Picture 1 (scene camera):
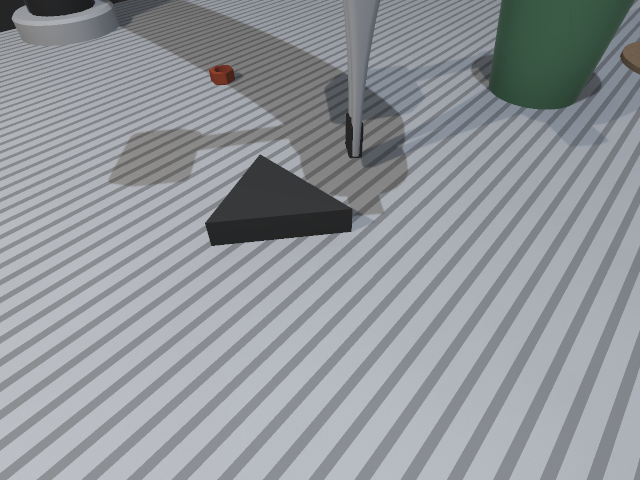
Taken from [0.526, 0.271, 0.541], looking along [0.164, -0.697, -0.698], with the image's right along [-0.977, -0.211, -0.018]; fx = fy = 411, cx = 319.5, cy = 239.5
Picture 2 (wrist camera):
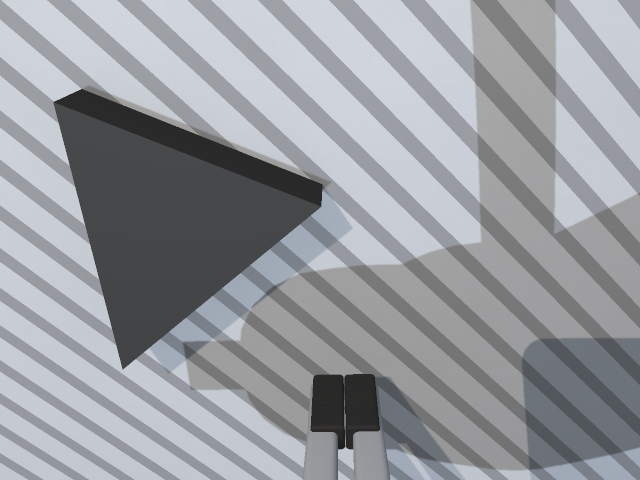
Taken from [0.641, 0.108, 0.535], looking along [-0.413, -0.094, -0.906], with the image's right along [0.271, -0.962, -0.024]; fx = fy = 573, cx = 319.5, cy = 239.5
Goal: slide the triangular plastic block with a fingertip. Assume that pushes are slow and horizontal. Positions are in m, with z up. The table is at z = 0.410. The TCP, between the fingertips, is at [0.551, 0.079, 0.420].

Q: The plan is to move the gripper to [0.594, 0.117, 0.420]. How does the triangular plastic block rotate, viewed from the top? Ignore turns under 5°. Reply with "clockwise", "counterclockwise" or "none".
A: counterclockwise

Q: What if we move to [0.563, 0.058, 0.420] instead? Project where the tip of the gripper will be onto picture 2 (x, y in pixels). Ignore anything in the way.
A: [437, 368]
